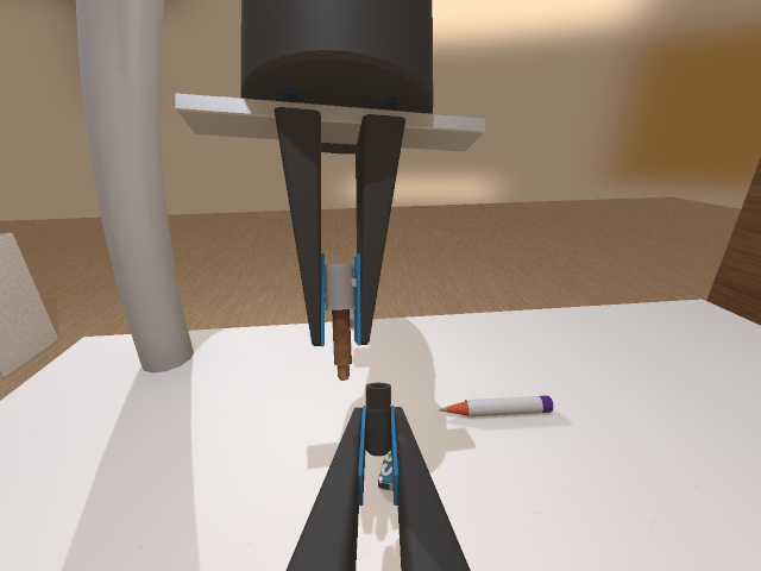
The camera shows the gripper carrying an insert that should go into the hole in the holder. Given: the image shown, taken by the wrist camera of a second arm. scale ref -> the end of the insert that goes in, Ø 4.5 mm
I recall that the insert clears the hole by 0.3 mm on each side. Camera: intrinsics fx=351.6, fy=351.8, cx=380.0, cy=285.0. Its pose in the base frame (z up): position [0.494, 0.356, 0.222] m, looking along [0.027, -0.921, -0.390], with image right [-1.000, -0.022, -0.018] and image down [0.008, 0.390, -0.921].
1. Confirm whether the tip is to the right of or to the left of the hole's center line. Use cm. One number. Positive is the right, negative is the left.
-1.3
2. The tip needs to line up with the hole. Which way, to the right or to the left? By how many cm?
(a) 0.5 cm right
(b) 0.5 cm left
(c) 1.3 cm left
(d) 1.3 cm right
d
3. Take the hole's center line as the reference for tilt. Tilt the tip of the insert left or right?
Left
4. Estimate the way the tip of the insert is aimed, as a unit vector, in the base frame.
[-0.04, 0.42, -0.91]
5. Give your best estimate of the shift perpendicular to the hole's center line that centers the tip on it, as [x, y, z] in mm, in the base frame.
[-12.9, 1.4, 0.6]
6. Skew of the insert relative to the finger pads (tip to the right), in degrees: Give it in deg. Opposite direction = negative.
+3
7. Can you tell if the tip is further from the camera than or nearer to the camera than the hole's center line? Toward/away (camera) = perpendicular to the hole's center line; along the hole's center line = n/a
further
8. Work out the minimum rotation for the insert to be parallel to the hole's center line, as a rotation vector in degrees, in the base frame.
[0, -2, -1]
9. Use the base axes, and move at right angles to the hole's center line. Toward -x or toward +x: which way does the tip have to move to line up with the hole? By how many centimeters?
-x, 1.3 cm
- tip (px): (343, 379)
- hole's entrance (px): (378, 385)
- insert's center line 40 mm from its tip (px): (338, 272)
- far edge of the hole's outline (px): (377, 384)
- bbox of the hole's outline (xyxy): [371, 384, 385, 387]
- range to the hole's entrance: 13.5 cm
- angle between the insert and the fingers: 3 degrees
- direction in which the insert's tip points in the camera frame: [0.05, 1.00, -0.03]
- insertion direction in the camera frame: [0.00, 1.00, -0.03]
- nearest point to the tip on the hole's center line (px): (378, 380)
